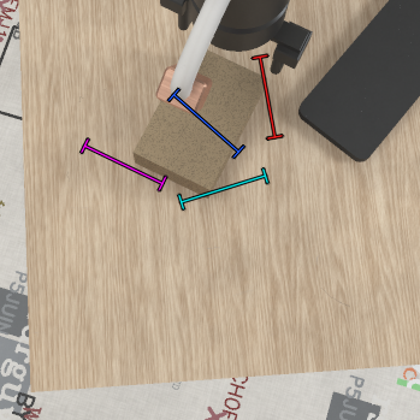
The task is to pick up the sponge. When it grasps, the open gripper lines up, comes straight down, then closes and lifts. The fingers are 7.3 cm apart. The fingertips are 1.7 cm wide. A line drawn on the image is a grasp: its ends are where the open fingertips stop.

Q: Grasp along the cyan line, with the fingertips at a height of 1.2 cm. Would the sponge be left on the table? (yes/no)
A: yes
